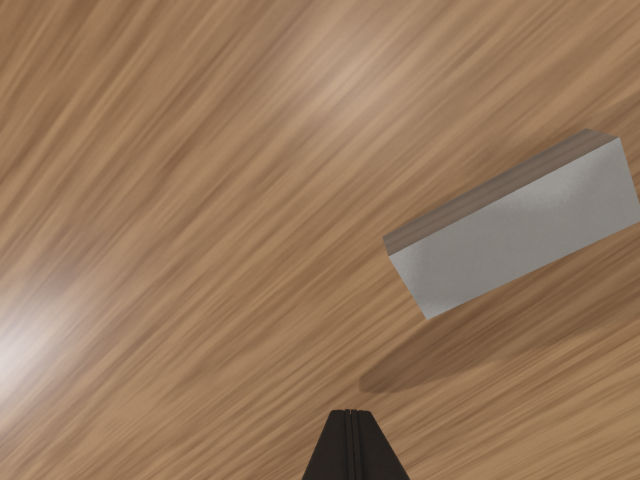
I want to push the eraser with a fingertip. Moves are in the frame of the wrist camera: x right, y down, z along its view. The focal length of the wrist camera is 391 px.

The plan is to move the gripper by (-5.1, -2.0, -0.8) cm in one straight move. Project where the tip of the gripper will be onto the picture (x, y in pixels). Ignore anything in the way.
(186, 364)

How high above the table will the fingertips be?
0.7 cm

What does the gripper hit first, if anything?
Nothing
